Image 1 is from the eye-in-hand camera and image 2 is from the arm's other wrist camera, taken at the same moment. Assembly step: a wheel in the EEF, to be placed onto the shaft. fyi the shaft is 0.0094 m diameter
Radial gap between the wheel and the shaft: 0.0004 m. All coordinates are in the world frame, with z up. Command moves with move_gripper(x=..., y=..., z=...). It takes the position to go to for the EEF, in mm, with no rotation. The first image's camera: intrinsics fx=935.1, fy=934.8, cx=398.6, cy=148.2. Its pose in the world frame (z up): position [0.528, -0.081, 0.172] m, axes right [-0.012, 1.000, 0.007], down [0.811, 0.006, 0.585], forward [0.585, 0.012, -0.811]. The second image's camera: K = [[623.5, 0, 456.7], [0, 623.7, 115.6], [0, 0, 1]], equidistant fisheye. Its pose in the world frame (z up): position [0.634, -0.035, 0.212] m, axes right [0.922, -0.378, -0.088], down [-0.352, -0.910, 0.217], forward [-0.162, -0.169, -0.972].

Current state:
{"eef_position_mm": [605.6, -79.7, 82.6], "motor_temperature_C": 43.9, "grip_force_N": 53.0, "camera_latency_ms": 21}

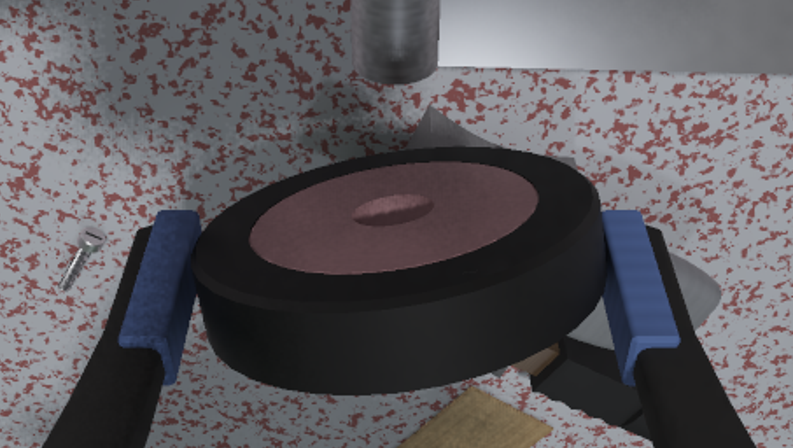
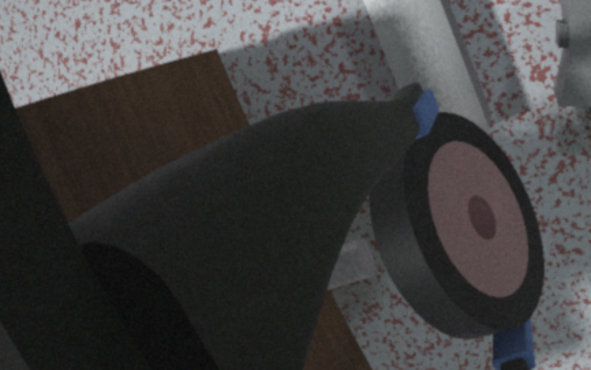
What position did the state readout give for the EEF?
[605.6, -79.7, 82.6]
